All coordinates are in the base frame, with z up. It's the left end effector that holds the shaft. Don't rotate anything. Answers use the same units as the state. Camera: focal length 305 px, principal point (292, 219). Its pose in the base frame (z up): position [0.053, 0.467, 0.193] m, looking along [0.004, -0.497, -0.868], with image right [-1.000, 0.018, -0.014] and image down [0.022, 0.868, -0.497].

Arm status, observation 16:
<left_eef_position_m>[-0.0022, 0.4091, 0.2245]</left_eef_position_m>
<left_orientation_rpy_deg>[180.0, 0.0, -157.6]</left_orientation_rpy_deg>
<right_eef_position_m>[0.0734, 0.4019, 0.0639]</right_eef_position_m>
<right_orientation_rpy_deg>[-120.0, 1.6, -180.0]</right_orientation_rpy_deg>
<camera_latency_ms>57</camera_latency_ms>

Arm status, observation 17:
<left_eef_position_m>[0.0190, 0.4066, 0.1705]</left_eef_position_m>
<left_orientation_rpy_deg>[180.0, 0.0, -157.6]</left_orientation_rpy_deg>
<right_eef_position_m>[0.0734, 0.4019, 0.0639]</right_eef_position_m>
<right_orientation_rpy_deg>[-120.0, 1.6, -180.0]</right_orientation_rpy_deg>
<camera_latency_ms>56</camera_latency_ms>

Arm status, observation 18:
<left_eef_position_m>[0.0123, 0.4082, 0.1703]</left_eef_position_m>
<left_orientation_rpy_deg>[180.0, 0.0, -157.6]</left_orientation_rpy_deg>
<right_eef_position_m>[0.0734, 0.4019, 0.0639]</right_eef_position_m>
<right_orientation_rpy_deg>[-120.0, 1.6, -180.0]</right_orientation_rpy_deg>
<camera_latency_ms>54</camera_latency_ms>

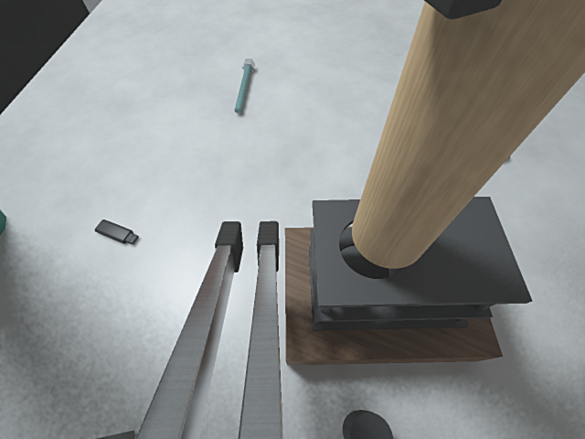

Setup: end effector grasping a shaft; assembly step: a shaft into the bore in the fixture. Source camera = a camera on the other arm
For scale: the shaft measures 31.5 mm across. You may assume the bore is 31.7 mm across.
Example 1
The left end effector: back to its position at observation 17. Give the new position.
[0.0190, 0.4066, 0.1705]
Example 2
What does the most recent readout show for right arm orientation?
[-120.0, 1.6, -180.0]
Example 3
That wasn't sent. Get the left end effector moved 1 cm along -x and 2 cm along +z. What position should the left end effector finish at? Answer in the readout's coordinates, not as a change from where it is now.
[0.0023, 0.4082, 0.1903]
